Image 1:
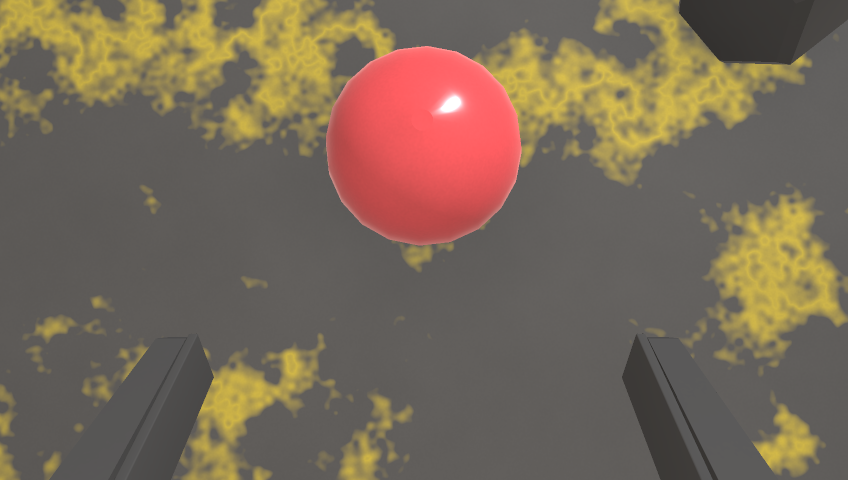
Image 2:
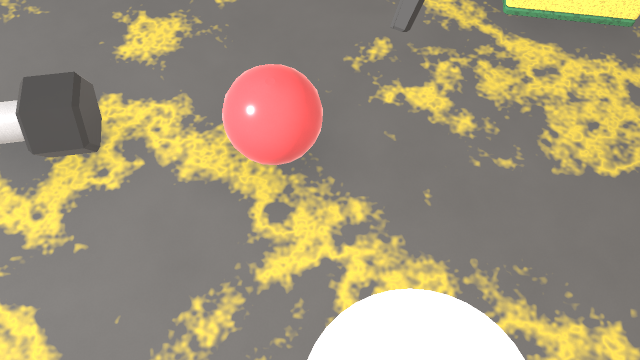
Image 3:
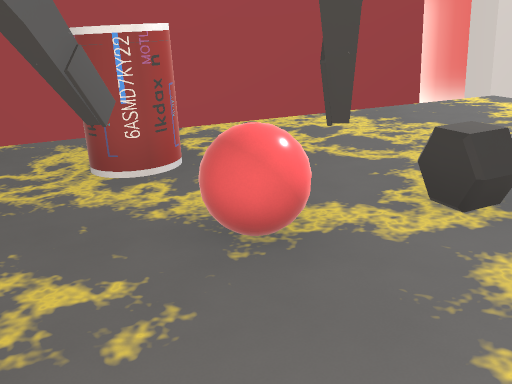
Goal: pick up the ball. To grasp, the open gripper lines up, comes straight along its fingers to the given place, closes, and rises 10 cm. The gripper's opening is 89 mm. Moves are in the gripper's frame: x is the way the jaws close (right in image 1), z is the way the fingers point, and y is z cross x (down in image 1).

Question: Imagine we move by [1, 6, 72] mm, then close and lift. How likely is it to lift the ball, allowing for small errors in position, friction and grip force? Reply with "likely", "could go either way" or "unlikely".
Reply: could go either way

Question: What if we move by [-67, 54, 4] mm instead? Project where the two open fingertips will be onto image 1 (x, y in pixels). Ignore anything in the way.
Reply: [24, 474] and [340, 475]

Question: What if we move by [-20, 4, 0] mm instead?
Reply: [122, 368] and [531, 368]
